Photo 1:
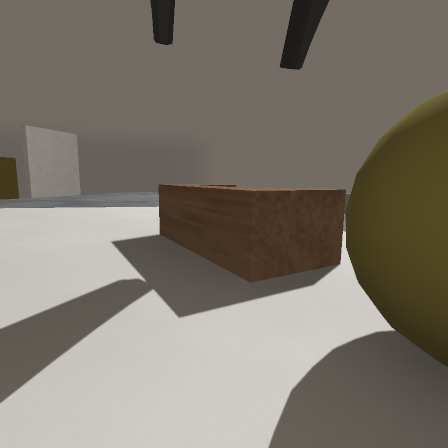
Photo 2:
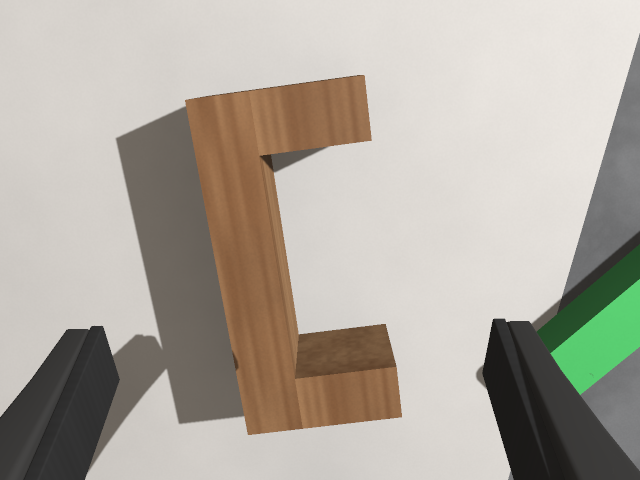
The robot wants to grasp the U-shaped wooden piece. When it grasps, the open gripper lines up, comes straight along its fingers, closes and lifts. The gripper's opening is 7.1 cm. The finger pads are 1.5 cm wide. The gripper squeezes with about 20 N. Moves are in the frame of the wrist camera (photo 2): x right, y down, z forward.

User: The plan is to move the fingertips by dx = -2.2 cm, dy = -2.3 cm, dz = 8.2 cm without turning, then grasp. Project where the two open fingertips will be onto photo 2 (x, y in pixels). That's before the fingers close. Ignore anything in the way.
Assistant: [131, 235] and [348, 231]

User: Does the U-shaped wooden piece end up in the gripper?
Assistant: Yes
